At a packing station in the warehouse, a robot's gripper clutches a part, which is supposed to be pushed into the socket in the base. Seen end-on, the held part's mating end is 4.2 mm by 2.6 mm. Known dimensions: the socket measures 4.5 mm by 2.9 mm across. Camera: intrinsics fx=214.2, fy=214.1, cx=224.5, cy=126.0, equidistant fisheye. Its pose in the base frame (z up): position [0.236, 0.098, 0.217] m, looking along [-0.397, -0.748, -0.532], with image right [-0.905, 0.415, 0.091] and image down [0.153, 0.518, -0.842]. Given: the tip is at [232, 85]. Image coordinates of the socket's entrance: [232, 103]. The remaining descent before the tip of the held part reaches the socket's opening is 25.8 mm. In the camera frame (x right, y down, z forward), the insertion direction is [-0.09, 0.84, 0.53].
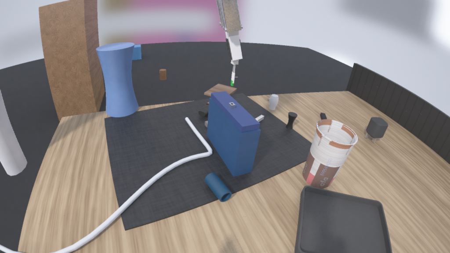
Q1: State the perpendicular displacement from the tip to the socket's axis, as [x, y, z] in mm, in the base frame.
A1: [-1.3, 3.3, 0.0]
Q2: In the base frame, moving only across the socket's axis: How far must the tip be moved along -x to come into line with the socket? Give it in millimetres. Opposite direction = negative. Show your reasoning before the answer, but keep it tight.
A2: Move right ≈ 2.8 mm, along [-0.87, 0.49, 0.00]
Move farther from the camera ≈ -2.3 mm, along [-0.49, -0.87, 0.00]
x: 2.8 × -0.87 + -2.3 × -0.49 = -1.3 mm
Final answer: 1.3
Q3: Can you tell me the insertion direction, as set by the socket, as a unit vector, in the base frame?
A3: [0.00, 0.00, -1.00]
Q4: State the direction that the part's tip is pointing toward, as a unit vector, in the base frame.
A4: [-0.02, -0.03, -1.00]
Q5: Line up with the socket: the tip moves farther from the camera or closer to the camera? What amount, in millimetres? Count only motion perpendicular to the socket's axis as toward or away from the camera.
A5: Hard to tell from this view: probably between 8.0 mm closer and 6.0 mm farther. I'd look again from closer, or from another side.
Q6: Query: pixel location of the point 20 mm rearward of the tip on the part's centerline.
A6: [233, 71]
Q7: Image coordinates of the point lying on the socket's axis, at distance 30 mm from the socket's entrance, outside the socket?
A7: [234, 83]
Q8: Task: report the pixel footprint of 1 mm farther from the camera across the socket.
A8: 0.3
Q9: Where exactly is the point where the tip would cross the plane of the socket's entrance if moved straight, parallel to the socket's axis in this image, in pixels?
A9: [230, 102]
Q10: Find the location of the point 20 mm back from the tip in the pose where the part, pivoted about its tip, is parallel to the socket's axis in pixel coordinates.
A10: [233, 71]
